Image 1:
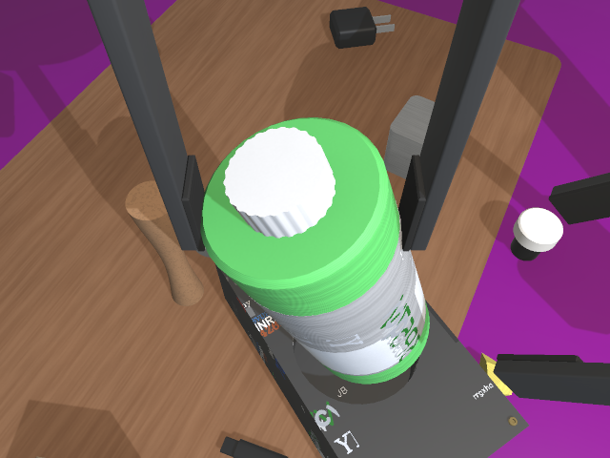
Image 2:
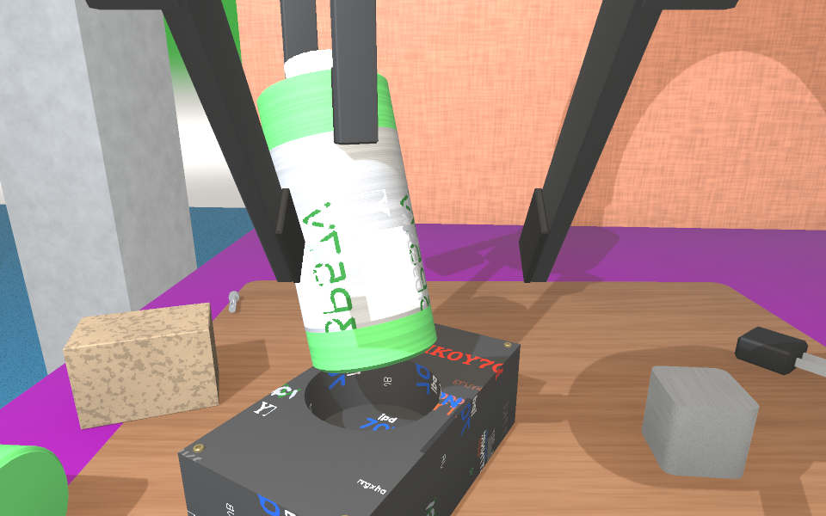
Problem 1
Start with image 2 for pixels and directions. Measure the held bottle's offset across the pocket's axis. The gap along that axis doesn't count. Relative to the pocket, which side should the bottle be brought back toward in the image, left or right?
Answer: Left

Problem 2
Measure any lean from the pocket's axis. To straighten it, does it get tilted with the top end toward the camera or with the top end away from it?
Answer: Top toward

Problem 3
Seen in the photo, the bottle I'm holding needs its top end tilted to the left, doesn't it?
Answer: No

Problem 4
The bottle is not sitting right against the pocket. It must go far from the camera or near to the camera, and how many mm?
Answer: Far from the camera, by 3.7 mm.

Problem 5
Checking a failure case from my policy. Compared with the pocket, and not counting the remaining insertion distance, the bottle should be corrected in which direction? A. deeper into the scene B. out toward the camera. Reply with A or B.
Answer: A
